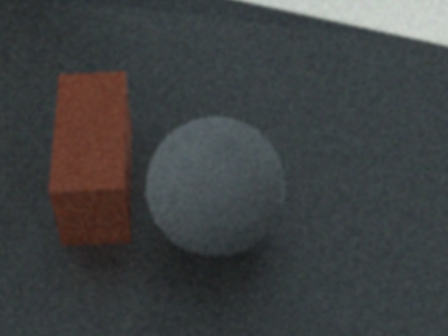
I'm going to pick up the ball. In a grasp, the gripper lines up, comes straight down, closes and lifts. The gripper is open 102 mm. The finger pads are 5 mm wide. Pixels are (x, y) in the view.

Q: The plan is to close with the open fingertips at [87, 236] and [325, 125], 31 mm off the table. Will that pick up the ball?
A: Yes
